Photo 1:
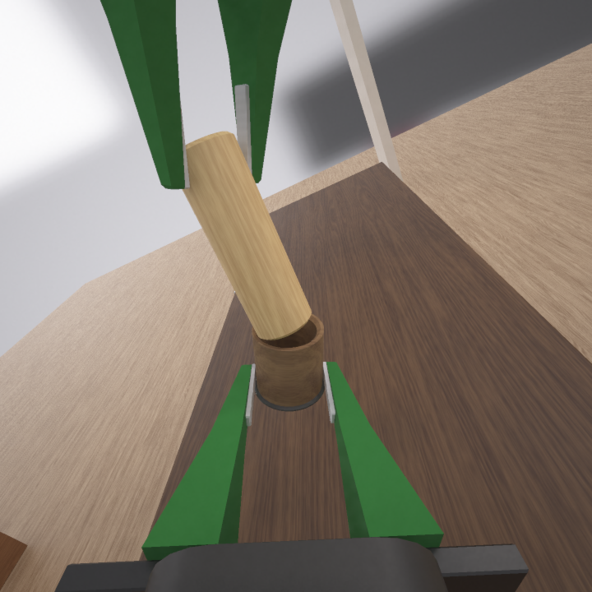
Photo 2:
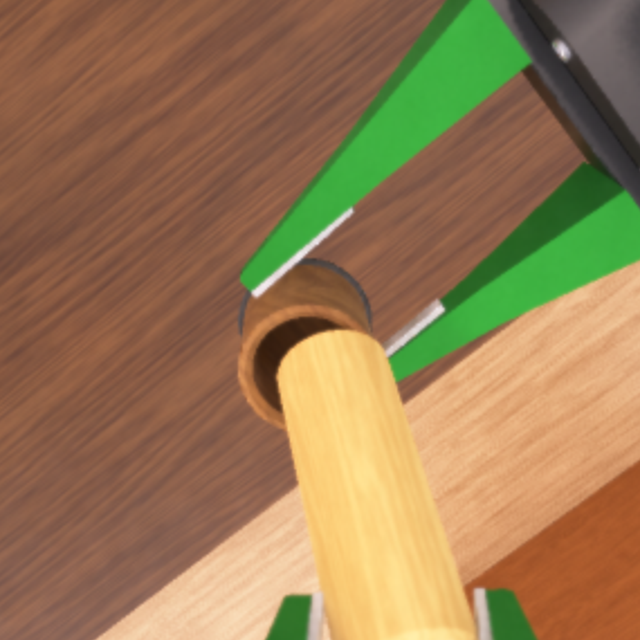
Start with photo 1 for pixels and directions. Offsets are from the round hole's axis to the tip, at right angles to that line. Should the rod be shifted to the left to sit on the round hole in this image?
No
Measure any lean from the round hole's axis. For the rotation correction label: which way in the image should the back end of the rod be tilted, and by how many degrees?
Right, 21.4°
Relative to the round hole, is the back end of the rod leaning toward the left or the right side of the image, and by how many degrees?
Toward the left side, 21.4 degrees
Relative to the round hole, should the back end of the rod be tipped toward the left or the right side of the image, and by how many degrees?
Toward the right side, 21.4 degrees
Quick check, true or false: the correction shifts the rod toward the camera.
False
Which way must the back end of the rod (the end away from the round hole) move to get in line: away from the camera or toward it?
Toward it
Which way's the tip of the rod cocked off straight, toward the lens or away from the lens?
Toward
